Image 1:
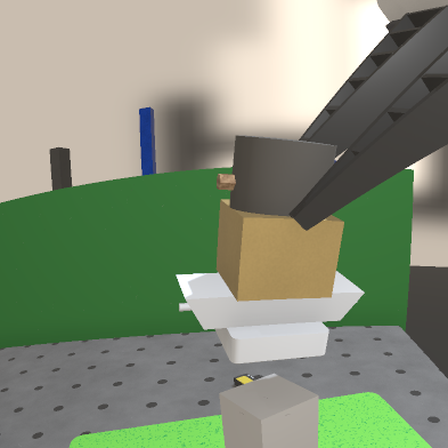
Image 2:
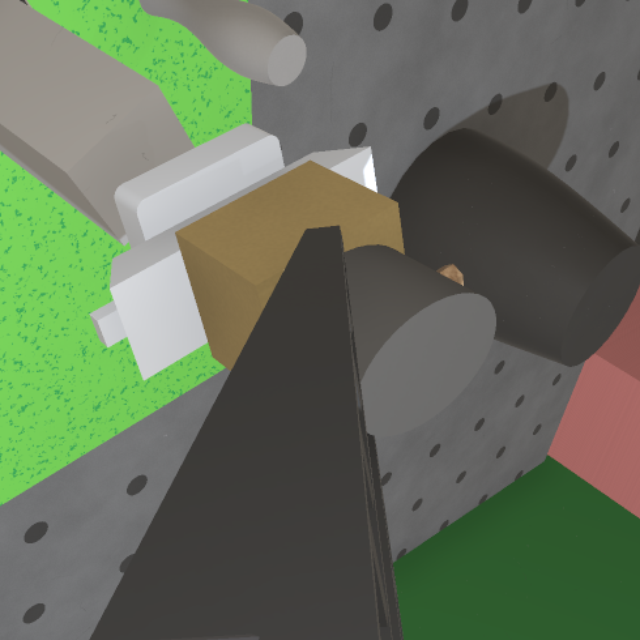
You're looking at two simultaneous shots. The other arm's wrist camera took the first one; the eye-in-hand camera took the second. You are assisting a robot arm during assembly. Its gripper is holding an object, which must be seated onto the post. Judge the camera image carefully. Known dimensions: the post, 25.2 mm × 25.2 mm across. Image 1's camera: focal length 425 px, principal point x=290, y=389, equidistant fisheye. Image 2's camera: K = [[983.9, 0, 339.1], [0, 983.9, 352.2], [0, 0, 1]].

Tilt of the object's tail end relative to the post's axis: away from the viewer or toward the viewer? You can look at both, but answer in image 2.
Toward

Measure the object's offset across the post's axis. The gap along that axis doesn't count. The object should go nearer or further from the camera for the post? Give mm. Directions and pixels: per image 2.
Nearer, 1.6 mm.

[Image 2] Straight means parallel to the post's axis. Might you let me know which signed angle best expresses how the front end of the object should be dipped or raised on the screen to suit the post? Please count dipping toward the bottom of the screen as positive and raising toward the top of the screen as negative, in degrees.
-2°

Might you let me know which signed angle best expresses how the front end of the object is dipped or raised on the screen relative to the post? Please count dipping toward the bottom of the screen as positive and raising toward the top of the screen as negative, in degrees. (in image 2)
+2°

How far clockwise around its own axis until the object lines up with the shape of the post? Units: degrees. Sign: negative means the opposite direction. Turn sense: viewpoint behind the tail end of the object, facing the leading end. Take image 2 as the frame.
-19

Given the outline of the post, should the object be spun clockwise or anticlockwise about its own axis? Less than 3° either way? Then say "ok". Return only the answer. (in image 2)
Anticlockwise
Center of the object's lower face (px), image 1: x=265, y=336
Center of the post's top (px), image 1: x=268, y=394
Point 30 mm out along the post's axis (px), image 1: x=264, y=311
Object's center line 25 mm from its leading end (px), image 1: x=272, y=265
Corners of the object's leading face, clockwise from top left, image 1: x=209, y=319, x=291, y=314, x=327, y=355, x=231, y=365
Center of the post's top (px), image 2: x=140, y=169
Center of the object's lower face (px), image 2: x=203, y=224
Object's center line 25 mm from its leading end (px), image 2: x=278, y=271
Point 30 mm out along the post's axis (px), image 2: x=235, y=234
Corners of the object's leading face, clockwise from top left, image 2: x=110, y=188, x=251, y=119, x=281, y=254, x=156, y=325
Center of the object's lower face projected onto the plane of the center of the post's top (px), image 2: x=140, y=179
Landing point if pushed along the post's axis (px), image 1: x=267, y=391

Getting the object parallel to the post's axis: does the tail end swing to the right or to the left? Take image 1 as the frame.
Left

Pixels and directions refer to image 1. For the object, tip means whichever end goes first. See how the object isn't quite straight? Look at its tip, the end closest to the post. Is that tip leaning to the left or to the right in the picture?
Left
